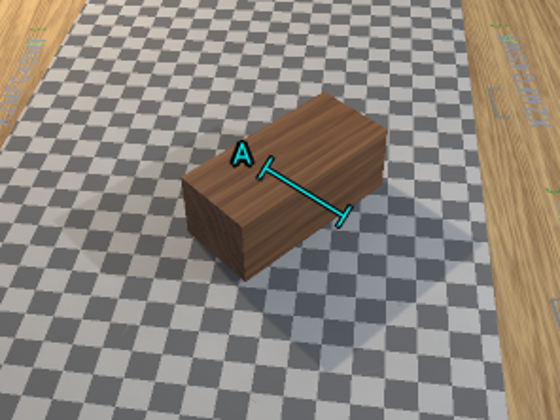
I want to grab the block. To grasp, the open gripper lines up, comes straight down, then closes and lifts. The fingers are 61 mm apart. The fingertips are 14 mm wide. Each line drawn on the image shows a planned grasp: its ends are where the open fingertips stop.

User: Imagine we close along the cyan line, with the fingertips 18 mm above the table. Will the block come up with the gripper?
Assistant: No.
